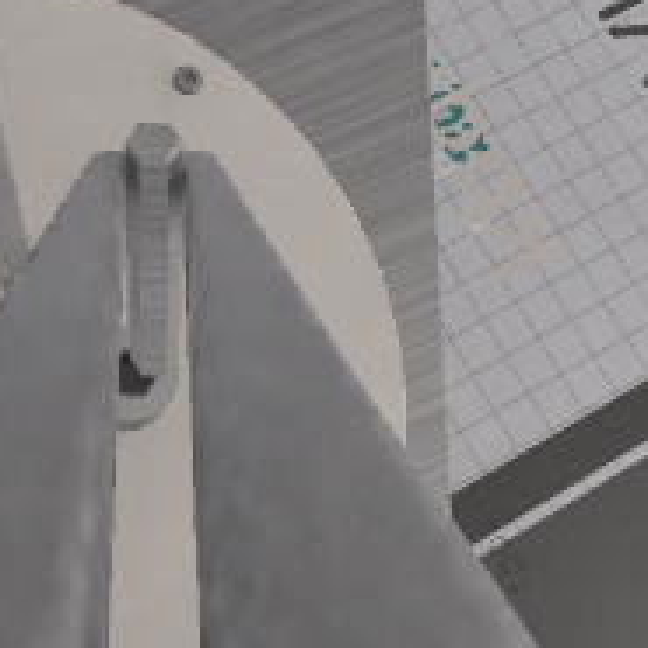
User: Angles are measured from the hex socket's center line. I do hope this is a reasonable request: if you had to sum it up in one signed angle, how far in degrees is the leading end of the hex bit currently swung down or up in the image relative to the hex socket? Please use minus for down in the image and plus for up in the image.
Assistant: -16°
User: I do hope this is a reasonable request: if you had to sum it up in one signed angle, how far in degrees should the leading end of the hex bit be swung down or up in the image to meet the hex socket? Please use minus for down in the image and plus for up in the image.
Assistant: +16°
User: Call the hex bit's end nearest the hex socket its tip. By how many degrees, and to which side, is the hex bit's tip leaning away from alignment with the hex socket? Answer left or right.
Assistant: 9 degrees, right
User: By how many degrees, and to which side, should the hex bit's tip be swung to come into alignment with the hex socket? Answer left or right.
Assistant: 9 degrees, left
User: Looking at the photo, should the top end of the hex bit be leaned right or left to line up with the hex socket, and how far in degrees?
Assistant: Right, 9°
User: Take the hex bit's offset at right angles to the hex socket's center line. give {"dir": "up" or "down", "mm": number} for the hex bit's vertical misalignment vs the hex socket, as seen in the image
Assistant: {"dir": "down", "mm": 3.1}
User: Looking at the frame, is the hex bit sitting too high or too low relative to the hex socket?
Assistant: Too low
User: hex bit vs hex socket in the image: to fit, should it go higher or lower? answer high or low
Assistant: high
